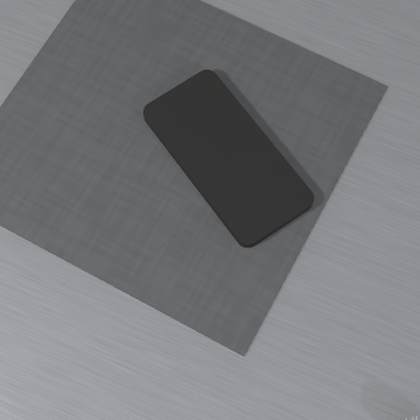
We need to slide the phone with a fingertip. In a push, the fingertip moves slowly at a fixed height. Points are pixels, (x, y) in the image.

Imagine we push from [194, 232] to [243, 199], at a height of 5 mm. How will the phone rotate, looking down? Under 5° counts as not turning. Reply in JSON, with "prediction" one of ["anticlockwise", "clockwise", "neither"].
{"prediction": "anticlockwise"}
